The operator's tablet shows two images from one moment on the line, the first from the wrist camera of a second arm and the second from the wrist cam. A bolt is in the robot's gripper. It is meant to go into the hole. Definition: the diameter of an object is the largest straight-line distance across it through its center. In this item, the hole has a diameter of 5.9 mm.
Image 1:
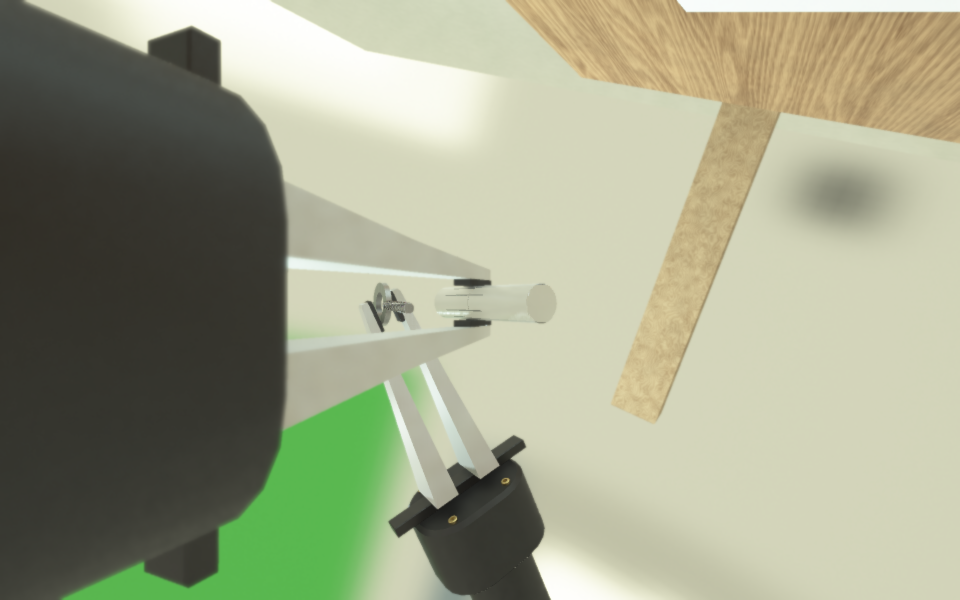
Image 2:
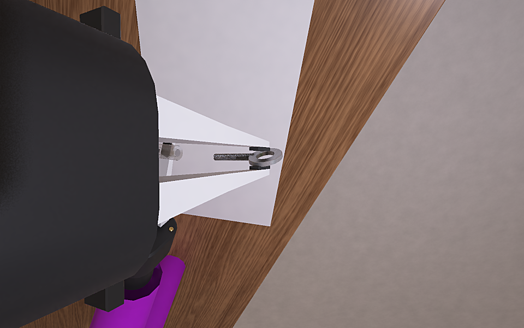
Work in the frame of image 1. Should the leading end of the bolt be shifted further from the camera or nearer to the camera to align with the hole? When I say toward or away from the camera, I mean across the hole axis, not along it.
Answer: Nearer
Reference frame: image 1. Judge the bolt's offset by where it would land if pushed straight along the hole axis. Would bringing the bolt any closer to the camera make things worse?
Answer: No
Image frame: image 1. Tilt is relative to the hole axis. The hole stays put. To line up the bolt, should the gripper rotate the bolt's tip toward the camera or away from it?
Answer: Rotate the tip 5° away from the camera.
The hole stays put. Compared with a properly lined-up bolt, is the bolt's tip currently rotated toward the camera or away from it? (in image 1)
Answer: The tip is rotated 5° toward the camera.
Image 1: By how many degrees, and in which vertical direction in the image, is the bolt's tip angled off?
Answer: 2° down
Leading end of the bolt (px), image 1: (409,308)
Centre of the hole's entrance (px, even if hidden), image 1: (447,302)
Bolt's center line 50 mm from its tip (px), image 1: (376,303)
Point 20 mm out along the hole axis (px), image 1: (424,302)
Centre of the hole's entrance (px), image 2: (177,153)
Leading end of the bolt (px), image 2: (215,157)
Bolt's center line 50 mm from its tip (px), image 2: (280,156)
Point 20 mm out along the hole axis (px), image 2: (198,155)
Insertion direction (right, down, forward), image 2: [-0.90, -0.10, 0.42]
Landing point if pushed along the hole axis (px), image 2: (174,152)
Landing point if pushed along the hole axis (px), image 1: (451,309)
